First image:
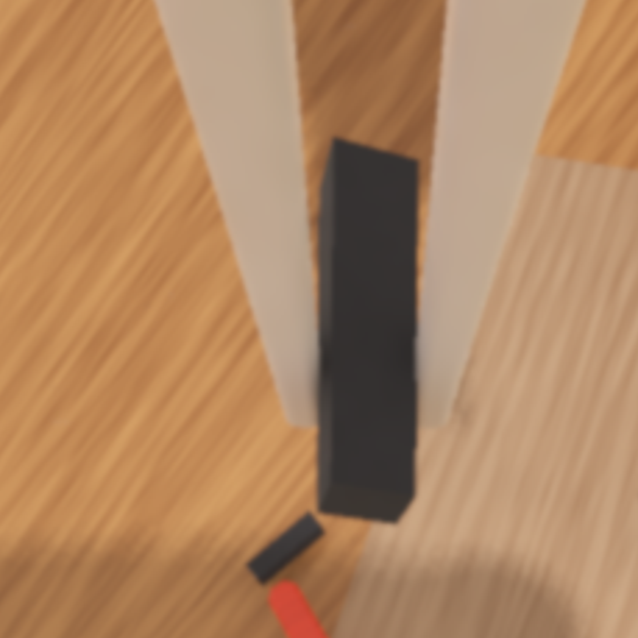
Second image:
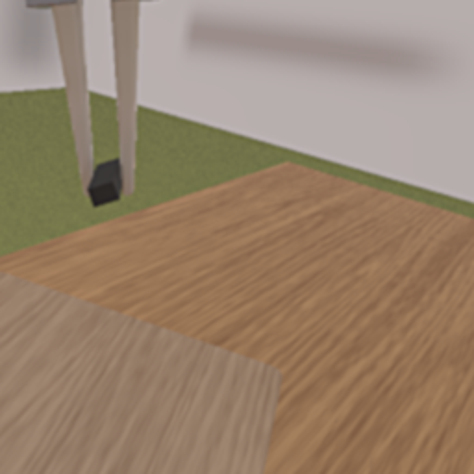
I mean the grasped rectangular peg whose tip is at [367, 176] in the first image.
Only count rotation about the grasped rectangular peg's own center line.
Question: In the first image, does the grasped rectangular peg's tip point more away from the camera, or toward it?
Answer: Away
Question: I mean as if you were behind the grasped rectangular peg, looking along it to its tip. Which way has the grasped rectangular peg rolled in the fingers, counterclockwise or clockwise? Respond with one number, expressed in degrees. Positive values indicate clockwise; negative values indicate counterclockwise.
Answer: 15
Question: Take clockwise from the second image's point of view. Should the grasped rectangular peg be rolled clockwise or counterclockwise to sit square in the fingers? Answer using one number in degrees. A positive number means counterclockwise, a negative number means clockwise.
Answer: -15
